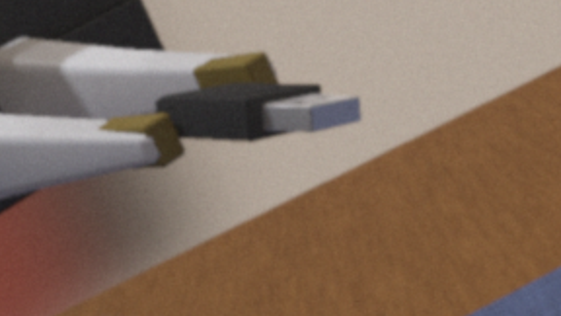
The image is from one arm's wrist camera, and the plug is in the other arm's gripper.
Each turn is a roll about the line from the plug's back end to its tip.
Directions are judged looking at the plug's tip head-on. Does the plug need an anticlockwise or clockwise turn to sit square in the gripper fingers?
anticlockwise
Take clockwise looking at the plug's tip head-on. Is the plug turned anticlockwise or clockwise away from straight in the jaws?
clockwise
